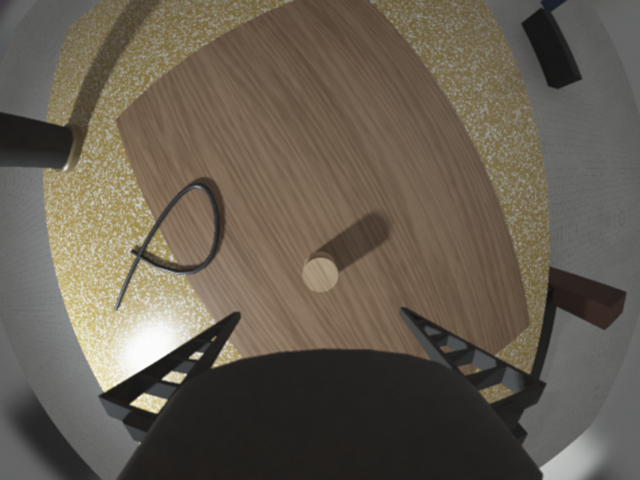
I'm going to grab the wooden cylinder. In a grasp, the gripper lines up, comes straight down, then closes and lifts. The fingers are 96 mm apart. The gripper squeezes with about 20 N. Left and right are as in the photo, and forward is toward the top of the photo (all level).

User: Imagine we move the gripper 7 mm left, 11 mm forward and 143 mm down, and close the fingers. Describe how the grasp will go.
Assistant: A finger catches its edge, and pushes it aside.
